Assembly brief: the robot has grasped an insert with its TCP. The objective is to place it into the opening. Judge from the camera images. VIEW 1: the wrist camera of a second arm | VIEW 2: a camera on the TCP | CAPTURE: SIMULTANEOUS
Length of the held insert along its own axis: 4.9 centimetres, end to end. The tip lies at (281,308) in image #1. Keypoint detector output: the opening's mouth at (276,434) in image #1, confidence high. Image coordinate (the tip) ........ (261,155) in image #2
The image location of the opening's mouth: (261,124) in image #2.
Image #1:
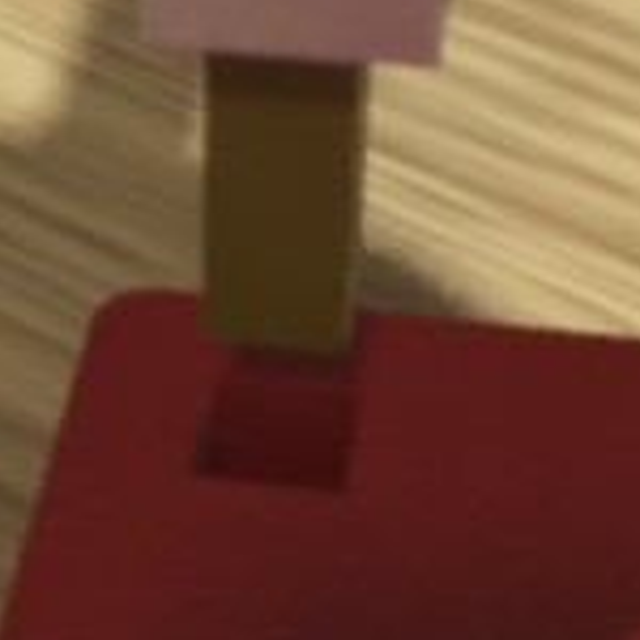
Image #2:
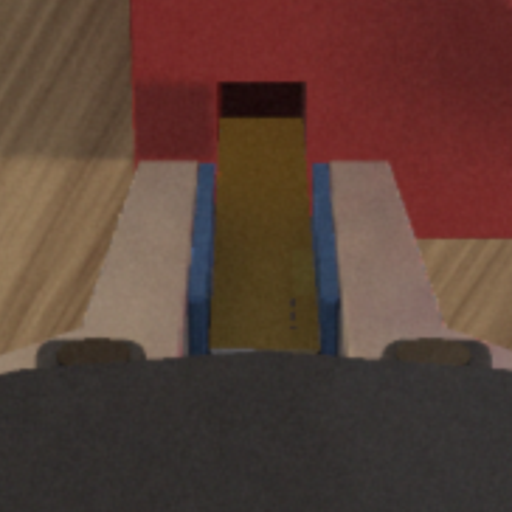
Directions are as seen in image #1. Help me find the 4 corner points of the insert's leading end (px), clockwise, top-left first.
(228,264), (351,277), (337,354), (209,340)
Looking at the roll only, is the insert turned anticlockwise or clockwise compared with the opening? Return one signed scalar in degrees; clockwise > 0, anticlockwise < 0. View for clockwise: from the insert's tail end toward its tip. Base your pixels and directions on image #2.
0
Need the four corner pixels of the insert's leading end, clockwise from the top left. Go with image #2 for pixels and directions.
(224,121), (298,121), (297,189), (224,189)
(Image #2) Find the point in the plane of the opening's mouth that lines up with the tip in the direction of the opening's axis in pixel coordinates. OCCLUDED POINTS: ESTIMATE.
(261,123)
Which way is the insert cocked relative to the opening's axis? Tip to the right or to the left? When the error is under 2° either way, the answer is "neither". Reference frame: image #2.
neither
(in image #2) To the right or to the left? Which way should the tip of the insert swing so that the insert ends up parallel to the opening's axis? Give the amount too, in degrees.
0°
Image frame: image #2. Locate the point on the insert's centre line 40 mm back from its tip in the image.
(264,341)
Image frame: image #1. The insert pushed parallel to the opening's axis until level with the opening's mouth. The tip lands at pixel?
(277,433)
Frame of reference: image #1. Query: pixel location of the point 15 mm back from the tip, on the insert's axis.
(289,81)
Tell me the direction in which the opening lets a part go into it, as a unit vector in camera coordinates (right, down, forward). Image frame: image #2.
[0.00, -0.41, 0.91]
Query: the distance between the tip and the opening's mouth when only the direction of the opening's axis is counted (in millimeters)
9.1 mm
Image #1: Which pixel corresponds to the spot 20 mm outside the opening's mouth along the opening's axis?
(286,145)
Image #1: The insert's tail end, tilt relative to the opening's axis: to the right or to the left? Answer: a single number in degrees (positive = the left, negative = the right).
0
